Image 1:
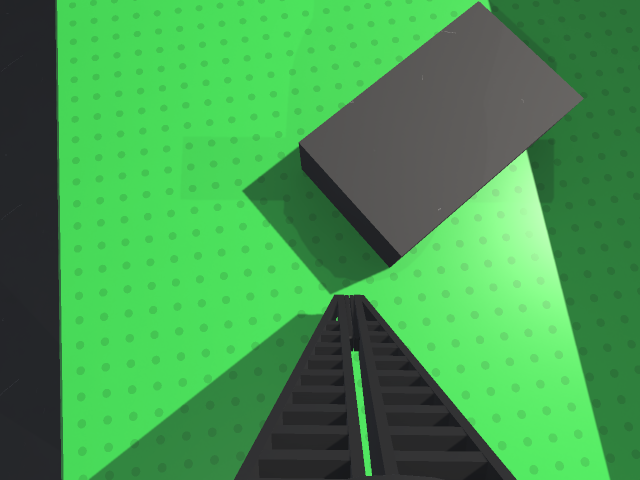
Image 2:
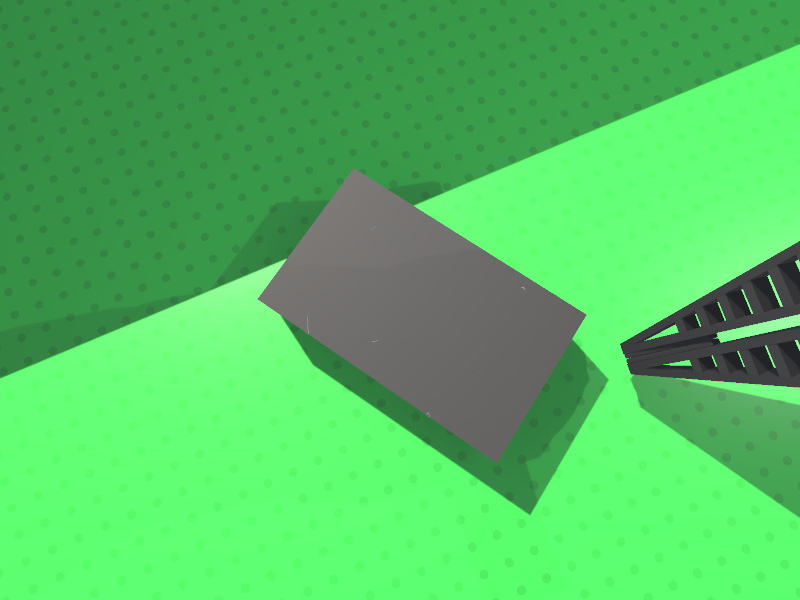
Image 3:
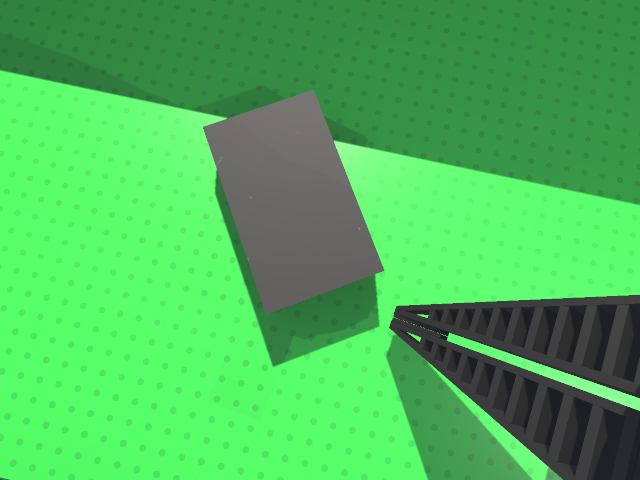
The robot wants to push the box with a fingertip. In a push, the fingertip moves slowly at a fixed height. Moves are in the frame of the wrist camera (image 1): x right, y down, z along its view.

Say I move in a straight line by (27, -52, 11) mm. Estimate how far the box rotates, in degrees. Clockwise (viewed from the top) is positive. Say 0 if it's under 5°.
0
